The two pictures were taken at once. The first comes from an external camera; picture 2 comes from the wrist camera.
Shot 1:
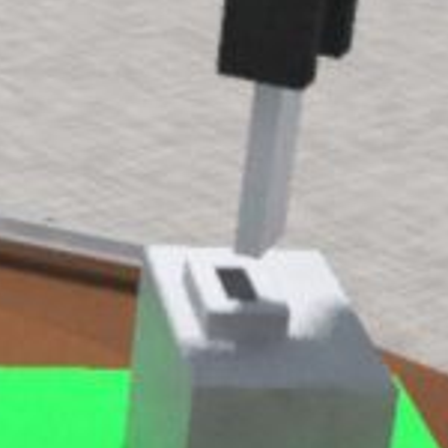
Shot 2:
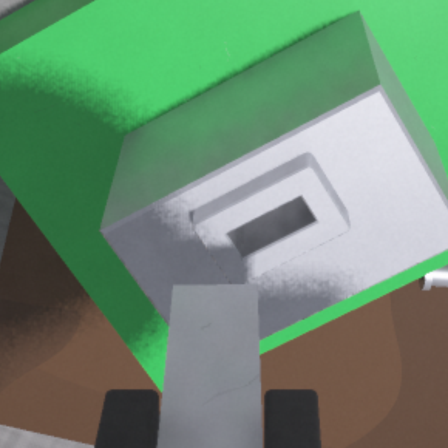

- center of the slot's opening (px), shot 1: (236,282)
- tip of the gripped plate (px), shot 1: (259,244)
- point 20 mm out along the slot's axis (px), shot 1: (248,187)
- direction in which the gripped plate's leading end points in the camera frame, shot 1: [-0.12, 0.96, 0.25]
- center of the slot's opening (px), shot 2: (271,228)
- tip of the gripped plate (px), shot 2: (215,296)
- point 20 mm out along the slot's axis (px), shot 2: (273,286)
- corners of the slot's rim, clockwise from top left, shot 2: (226,234), (300,196), (316,221), (242,258)
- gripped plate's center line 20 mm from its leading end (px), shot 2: (213,364)
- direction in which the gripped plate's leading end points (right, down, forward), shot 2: [-0.03, -0.36, 0.93]
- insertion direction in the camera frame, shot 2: [-0.01, -0.36, 0.93]
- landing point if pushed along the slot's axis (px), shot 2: (217,257)
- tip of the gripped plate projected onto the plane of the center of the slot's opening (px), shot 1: (251,309)

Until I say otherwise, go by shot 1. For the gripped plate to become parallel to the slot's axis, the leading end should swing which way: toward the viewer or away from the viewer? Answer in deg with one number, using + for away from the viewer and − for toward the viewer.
1.0

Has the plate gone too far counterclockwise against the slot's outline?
No

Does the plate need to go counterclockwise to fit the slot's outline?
Yes

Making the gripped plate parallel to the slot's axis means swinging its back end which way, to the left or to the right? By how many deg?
0.2° left

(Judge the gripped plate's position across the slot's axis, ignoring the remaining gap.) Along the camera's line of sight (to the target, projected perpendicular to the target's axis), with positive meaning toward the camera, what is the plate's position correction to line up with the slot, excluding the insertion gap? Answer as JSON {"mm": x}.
{"mm": -12}

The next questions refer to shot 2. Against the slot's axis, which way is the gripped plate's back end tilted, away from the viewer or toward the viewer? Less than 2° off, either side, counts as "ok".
ok
